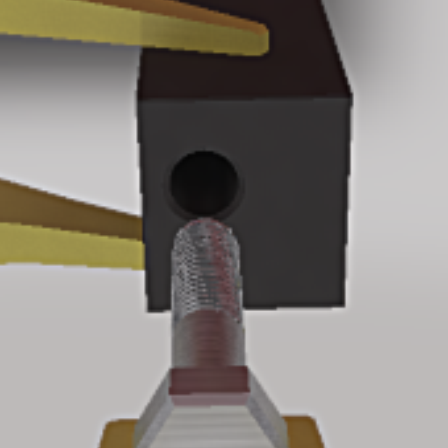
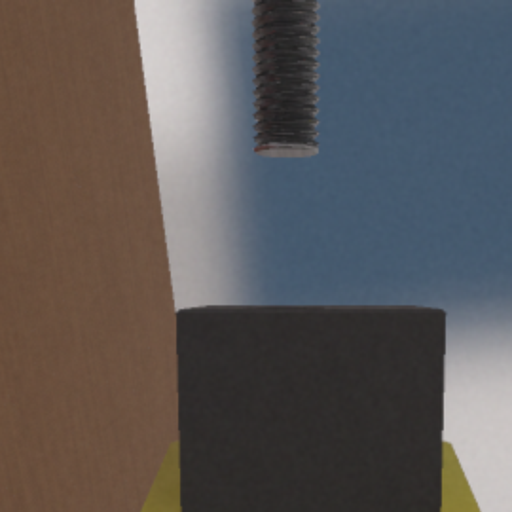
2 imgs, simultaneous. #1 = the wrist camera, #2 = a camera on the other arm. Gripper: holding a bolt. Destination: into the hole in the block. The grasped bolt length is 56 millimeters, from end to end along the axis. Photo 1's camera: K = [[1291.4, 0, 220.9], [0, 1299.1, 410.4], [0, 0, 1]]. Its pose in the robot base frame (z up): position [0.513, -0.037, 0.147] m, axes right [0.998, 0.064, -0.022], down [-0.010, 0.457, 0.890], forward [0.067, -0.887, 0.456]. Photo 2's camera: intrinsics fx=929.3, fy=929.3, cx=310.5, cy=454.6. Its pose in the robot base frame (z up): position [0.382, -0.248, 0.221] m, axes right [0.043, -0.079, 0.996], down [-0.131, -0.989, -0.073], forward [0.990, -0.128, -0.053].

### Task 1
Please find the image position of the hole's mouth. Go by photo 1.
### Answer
[204, 186]
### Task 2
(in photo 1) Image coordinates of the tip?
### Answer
[205, 247]
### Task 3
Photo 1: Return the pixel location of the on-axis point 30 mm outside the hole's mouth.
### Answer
[205, 265]
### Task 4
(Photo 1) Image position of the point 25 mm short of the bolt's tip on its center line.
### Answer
[207, 326]
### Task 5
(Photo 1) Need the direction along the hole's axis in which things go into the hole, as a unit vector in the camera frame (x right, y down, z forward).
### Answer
[-0.02, -0.53, 0.85]
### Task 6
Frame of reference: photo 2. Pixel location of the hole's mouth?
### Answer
[282, 307]
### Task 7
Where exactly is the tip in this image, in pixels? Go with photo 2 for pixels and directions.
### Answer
[286, 153]
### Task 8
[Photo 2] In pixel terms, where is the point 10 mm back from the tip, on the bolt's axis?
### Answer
[286, 82]
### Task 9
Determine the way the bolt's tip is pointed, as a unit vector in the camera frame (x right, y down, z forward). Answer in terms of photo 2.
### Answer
[0.00, 0.99, 0.17]
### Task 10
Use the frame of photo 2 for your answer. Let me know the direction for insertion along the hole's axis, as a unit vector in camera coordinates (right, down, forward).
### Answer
[0.00, 0.98, 0.17]
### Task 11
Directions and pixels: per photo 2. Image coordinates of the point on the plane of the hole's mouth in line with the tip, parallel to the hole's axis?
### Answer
[287, 307]
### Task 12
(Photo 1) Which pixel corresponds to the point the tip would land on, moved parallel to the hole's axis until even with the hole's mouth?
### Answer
[204, 189]
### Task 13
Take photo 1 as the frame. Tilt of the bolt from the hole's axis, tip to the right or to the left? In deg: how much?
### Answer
0.1 deg left
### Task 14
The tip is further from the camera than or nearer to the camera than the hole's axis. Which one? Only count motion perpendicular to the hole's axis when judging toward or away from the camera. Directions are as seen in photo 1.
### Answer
Further
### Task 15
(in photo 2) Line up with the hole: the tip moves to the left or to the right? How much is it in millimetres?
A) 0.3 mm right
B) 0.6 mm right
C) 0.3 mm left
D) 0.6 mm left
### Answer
D
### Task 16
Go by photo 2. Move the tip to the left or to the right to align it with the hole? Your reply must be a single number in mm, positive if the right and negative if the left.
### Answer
-0.6
